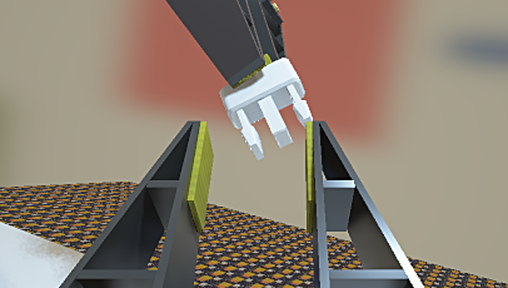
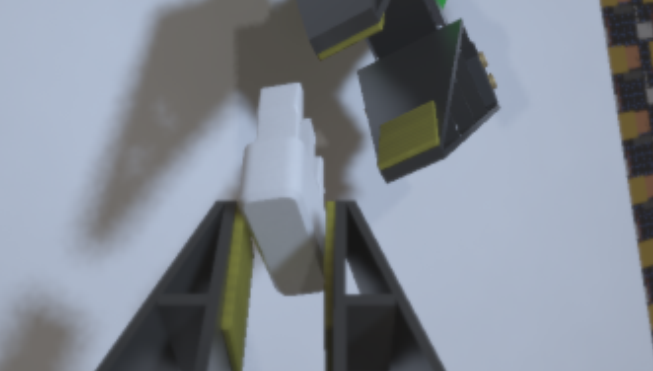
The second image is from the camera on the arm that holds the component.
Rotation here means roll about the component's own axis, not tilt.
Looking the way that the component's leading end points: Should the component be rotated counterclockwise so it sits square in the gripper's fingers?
no
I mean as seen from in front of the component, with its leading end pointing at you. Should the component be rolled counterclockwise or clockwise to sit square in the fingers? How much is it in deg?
11° counterclockwise
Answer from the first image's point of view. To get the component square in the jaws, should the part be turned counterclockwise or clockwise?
counterclockwise
